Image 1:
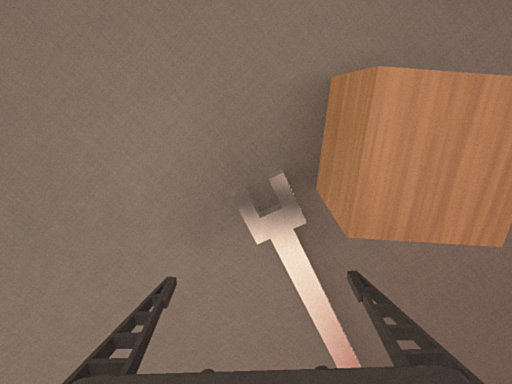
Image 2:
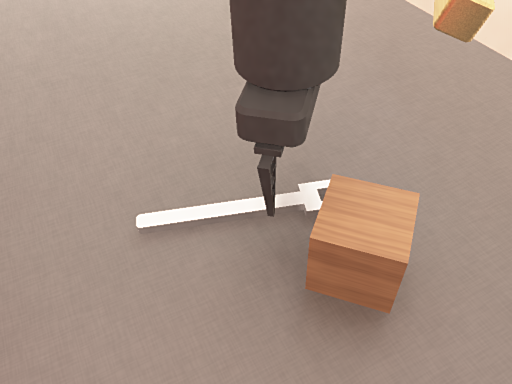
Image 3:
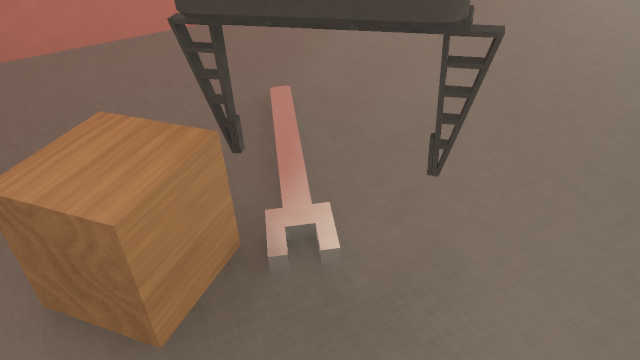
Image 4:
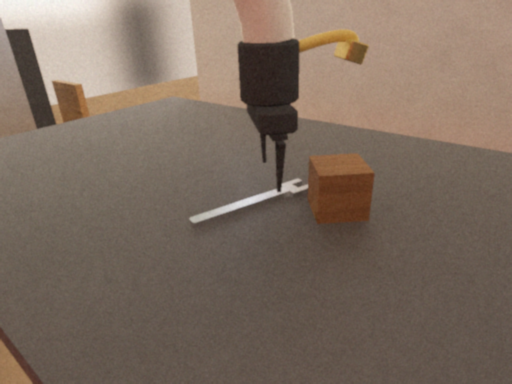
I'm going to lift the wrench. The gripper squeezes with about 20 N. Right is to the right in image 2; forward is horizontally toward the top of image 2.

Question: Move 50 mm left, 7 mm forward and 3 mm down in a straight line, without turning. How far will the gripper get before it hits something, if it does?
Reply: All the way
